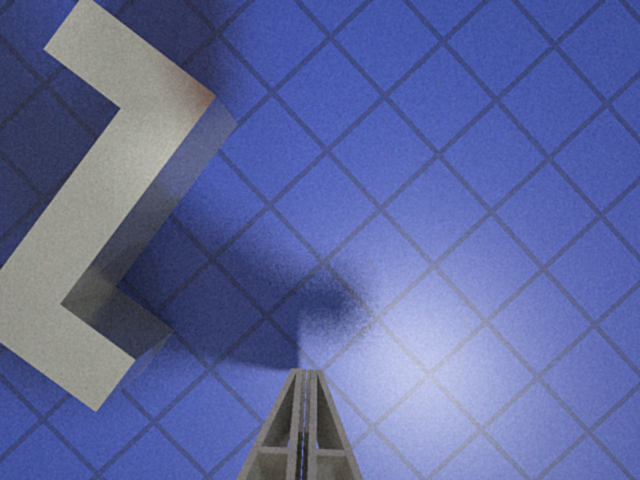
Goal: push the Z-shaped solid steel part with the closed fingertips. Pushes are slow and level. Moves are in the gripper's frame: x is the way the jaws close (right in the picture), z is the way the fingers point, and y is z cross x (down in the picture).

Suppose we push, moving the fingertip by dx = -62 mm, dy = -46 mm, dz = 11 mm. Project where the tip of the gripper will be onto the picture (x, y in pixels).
(74, 206)

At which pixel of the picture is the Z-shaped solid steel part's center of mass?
(117, 209)

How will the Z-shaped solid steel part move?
It slides, and turns clockwise by about 10° (seen from above).
